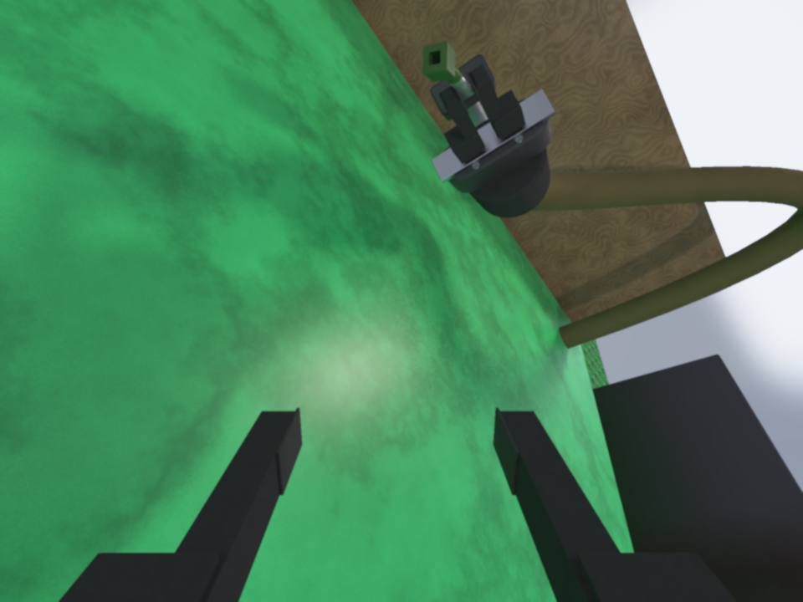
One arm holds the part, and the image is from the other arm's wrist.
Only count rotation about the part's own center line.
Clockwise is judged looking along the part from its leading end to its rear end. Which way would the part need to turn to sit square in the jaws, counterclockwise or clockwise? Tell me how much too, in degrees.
29° counterclockwise
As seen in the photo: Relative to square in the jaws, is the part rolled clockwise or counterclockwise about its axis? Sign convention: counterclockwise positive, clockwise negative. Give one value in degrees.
-29
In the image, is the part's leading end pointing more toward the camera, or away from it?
Toward
